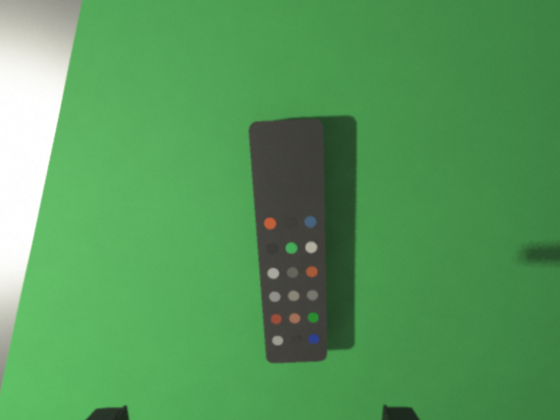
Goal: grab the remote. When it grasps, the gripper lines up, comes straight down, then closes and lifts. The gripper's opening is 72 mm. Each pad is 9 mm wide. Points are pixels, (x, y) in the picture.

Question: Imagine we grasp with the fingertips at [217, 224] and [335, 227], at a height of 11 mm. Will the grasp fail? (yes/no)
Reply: no
